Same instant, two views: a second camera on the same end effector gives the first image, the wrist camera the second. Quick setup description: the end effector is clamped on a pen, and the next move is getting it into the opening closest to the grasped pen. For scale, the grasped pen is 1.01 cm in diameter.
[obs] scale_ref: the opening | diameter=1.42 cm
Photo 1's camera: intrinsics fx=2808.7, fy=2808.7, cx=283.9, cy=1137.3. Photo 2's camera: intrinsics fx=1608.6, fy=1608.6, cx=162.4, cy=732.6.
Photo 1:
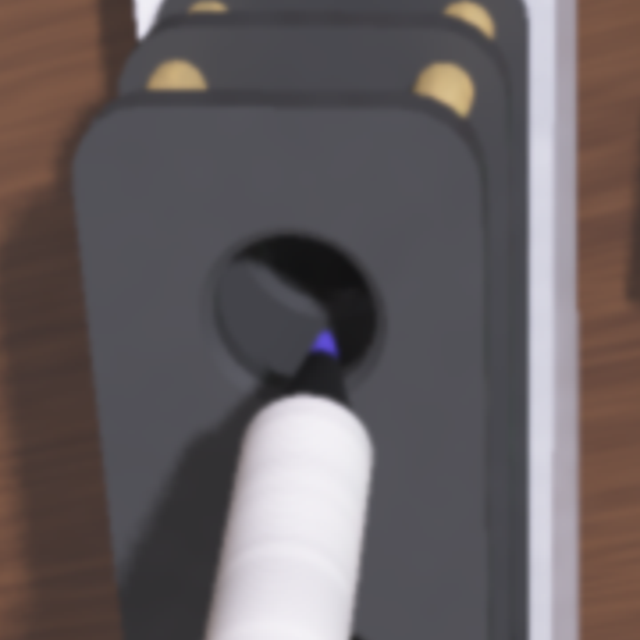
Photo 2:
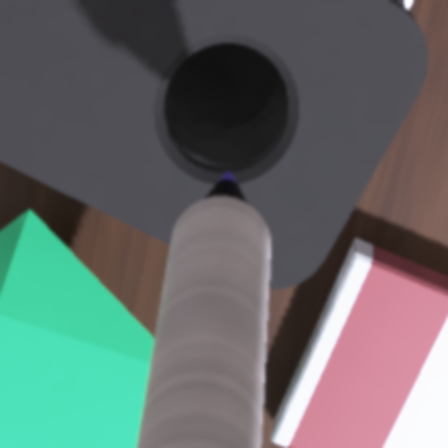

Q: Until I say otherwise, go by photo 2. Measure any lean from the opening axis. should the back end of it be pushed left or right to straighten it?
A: right
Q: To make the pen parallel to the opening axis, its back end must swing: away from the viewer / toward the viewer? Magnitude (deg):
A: 3° toward
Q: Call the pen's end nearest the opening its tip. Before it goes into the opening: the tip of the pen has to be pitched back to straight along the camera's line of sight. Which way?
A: Away from the lens
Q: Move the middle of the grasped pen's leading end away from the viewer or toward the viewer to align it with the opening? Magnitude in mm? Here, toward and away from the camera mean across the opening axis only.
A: 4.7 mm toward
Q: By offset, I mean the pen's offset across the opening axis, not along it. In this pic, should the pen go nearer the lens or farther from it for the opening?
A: Nearer
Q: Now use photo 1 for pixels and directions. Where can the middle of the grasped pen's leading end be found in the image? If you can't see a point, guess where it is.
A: [325, 338]
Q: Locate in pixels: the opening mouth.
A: [292, 320]
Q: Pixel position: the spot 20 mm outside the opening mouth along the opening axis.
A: [249, 431]
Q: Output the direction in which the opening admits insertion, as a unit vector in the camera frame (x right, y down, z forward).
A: [0.17, -0.66, 0.73]
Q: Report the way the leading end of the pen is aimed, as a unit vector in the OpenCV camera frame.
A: [0.09, -0.69, 0.72]
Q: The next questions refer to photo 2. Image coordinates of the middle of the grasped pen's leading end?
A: [228, 176]
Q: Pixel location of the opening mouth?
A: [226, 112]
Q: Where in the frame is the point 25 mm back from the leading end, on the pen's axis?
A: [218, 270]
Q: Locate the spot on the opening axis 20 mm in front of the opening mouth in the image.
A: [232, 166]
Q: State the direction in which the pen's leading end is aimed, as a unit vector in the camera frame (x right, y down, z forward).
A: [0.07, -0.64, 0.77]
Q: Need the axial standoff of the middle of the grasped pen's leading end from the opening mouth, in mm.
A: 7.8
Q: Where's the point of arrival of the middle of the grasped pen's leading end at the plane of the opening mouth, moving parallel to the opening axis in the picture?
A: [226, 155]
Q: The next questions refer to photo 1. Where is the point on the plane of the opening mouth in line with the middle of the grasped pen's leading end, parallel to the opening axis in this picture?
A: [340, 296]
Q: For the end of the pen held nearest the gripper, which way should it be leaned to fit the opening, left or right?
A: left
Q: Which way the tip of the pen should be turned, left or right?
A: It should be turned to the right.
